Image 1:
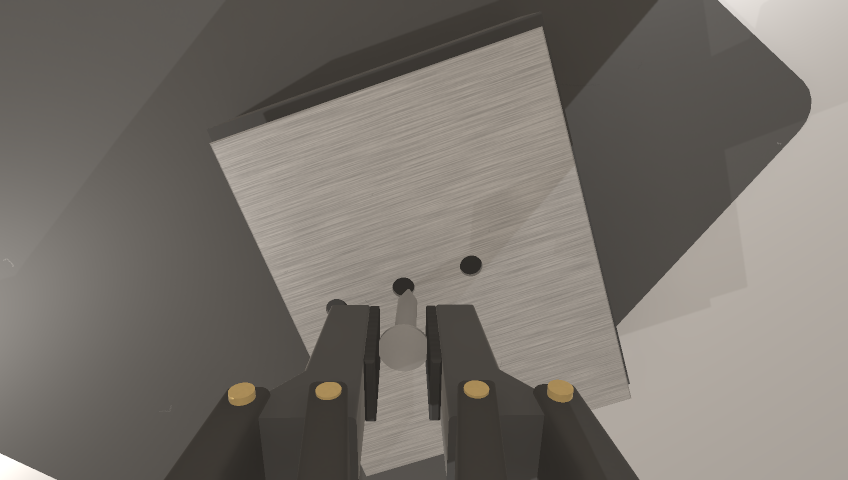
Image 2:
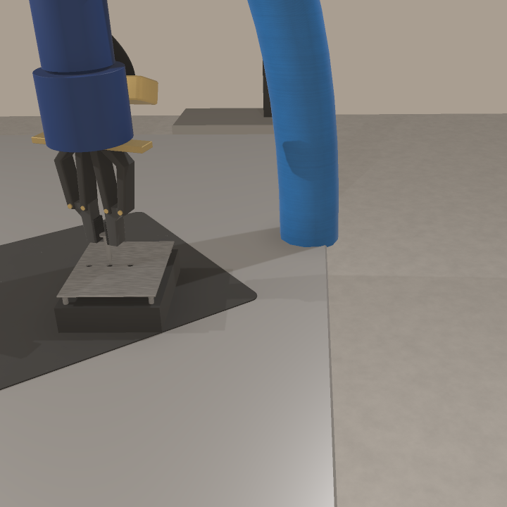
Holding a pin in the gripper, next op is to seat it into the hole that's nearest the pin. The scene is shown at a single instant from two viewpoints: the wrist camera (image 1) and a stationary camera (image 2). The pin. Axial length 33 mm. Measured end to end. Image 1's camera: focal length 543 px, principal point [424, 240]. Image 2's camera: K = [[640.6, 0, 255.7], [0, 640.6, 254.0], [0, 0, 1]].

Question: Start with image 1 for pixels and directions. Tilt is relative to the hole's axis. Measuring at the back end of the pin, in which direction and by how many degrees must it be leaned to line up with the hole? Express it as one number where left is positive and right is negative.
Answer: -2°
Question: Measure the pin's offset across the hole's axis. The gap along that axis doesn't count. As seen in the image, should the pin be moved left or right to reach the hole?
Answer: Left
